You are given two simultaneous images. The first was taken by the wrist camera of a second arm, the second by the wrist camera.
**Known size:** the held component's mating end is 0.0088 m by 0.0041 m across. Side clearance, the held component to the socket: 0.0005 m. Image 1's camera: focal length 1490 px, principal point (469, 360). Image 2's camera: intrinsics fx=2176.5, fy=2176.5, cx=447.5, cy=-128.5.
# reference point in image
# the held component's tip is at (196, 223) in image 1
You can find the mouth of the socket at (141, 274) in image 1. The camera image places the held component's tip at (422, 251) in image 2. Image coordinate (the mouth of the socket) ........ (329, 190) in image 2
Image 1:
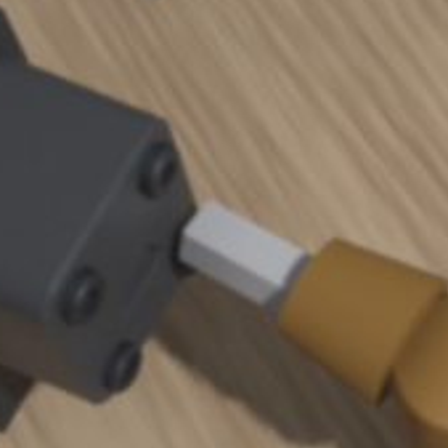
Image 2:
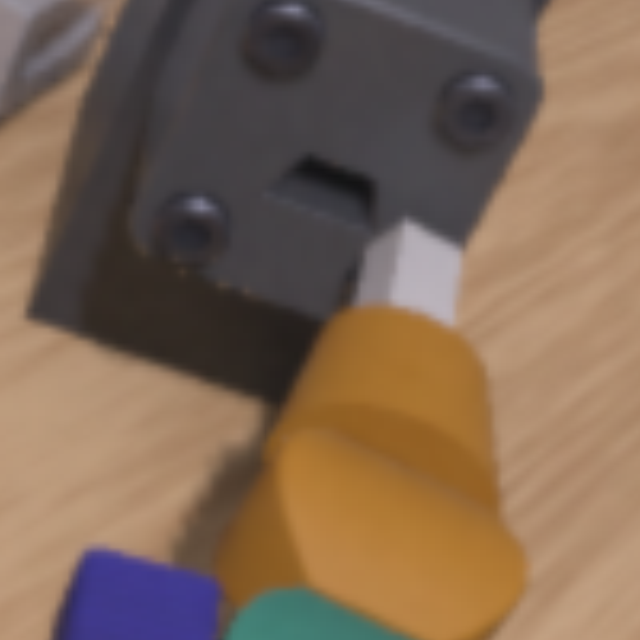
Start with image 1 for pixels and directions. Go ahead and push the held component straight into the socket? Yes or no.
No. Swing the held component's rear end 6° toward the top of the picture, pivoting on its tip. Roll it 4° anticlockwise, as seen from its rear end. Shift the held component 0.84 cm toward the bottom of the picture and 0.40 cm toward the viewer. Then slide it straight in.
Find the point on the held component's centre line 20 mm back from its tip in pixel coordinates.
(333, 299)
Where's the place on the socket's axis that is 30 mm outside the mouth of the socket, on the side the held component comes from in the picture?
(361, 368)
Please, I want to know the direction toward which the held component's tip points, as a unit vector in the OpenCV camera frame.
[-0.87, -0.48, 0.15]
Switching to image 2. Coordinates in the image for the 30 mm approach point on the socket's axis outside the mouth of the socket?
(318, 409)
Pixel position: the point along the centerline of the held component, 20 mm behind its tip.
(398, 395)
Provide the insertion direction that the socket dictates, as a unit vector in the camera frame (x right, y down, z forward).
[-0.02, -0.41, 0.91]
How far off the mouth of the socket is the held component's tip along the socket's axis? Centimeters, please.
0.26 cm
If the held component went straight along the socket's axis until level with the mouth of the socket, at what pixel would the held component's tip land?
(422, 234)
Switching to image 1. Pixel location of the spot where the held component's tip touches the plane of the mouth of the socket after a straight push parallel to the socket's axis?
(178, 216)
